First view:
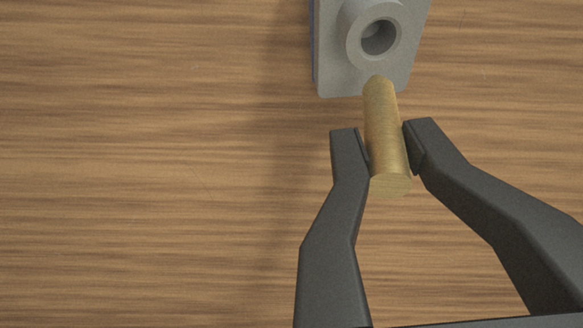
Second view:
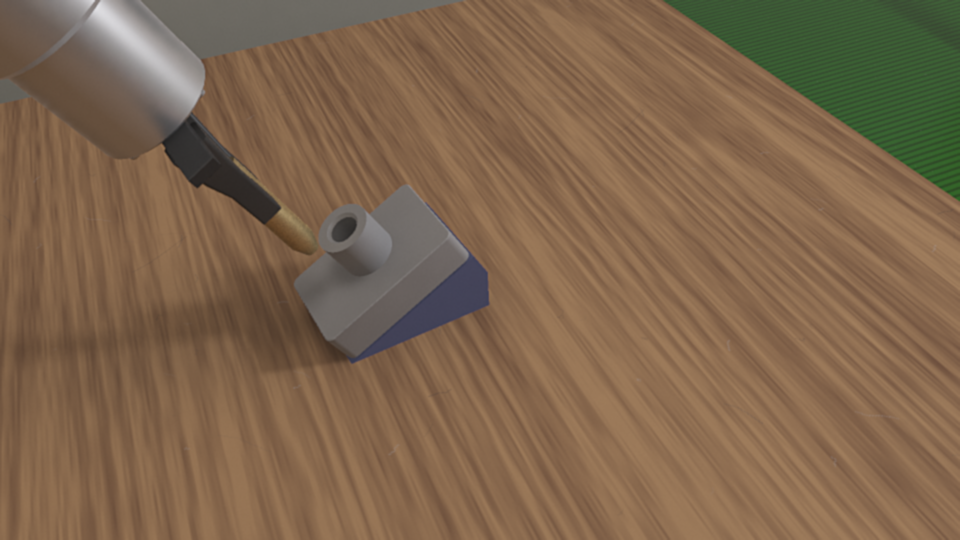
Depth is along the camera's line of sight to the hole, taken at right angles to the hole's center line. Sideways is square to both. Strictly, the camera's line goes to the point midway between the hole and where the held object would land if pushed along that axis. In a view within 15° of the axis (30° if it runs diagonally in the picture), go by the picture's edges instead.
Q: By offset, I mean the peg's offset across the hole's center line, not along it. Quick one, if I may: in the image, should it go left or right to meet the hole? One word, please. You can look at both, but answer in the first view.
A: right
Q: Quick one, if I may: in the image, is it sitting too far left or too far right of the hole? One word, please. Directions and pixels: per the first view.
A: left
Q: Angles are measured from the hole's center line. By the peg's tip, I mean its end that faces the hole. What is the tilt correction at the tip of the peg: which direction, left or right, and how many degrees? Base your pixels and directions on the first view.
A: Left, 10°
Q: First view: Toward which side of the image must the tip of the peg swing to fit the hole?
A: Left
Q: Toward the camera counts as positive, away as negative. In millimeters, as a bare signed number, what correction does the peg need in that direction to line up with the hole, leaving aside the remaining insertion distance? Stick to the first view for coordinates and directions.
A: 16.2
